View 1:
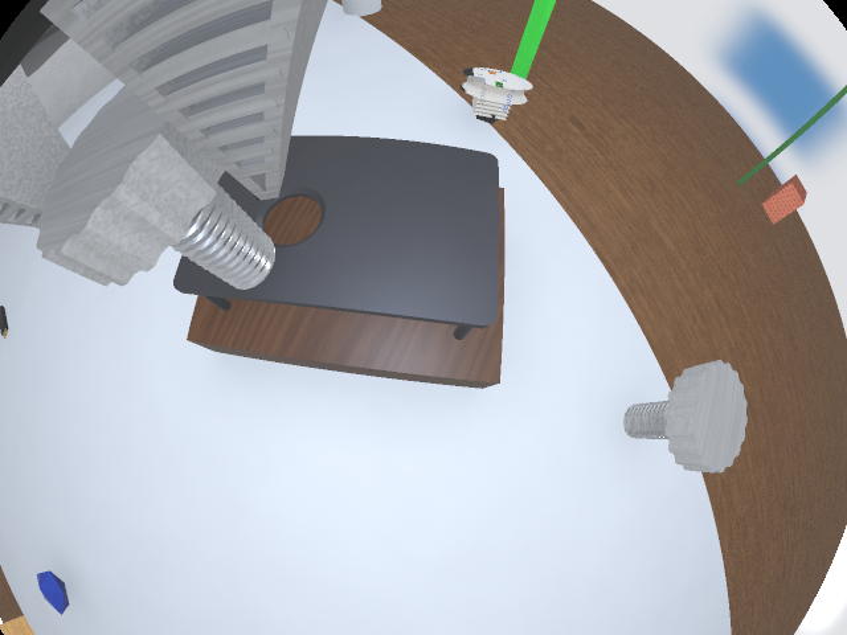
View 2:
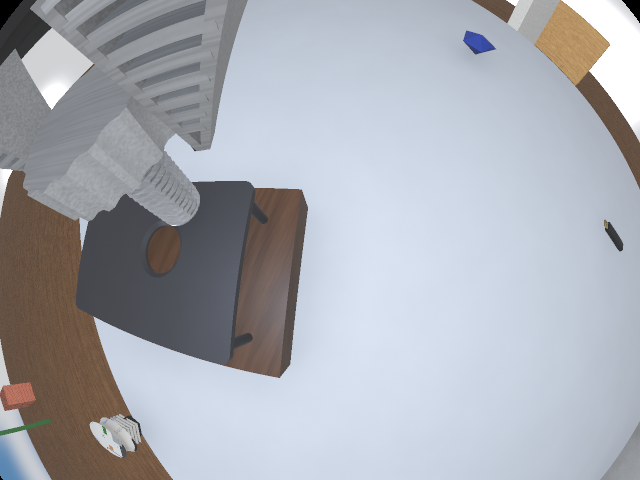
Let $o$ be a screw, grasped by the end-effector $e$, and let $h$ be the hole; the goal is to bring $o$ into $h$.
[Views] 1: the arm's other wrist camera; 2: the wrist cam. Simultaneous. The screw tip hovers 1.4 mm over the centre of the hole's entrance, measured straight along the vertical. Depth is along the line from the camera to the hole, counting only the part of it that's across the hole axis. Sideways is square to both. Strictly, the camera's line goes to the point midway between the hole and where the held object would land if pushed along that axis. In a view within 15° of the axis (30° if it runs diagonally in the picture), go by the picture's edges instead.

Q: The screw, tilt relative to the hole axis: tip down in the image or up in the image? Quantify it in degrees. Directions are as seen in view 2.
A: Down, 5°
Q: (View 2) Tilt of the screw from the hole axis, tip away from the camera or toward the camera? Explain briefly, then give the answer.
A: Tip at [180, 205]
50 mm back along its center line: [107, 134]
If it were straight, that would be at [92, 145]
The difference has a component of 5.9 px toward the camera
At about 1.3 px/mm, that's 5.9 / 1.3 = 4.5 mm
Its tail end leans asin(4.5 / 50) = 5° that way, so its tip points away from the camera
So: Away
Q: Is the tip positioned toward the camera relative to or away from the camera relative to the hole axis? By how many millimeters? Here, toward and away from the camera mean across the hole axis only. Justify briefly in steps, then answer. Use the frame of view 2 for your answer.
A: View 2: tip at [180, 205], hole at [159, 248]
View 1: tip at [250, 261], hole at [289, 215]
Let g be the gap along the axis, d the offset away from view 2's camera, and s the offset downward in view 2
s ≈ -20.5 mm
In view 2 it looks -3.1 mm out along the axis: 0.69 g + 0.72 d + 0.1 s = -3.1
In view 1 it looks -6.8 mm out along the axis: 0.64 g - 0.61 d + 0.46 s = -6.8
Solving: g = 1.4 mm, d = -2.8 mm
So: Toward, 2.8 mm
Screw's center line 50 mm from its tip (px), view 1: [144, 172]
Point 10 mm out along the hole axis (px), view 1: [281, 198]
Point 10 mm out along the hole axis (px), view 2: [144, 243]
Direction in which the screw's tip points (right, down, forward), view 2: [-0.05, 0.23, 0.97]
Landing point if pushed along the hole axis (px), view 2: [182, 206]
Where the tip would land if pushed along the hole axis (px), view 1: [252, 263]
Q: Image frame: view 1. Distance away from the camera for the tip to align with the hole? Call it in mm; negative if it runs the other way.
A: 7.5
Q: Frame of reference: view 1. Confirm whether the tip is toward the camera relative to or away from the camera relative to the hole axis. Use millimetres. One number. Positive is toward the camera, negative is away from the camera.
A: 7.5
